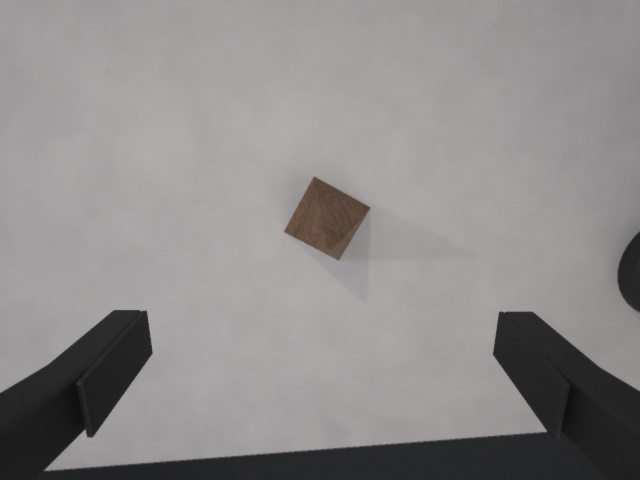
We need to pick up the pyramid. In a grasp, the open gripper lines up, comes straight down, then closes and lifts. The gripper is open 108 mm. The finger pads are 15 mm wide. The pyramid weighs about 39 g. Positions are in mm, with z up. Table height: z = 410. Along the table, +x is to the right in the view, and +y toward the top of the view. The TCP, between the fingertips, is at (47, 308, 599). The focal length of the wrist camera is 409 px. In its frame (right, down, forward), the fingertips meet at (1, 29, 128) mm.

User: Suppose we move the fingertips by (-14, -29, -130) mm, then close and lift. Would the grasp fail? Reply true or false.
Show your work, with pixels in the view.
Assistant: Open fingertips: (215, 268) and (384, 269)
Their height above the table: 59 mm
Way in: clear.
Between the pads: nothing. They close 1 mm to the side of it.
Answer: true

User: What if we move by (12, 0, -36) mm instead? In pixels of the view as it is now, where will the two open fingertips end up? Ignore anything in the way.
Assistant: (217, 286) and (489, 286)

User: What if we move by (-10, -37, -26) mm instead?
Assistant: (163, 381) and (433, 382)

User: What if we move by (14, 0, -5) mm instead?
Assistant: (199, 324) and (532, 325)

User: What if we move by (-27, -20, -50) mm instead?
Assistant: (141, 314) and (383, 315)

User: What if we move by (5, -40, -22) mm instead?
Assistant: (196, 394) and (472, 395)

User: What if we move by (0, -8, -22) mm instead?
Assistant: (176, 322) and (468, 323)

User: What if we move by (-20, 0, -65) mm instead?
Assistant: (164, 261) and (396, 261)
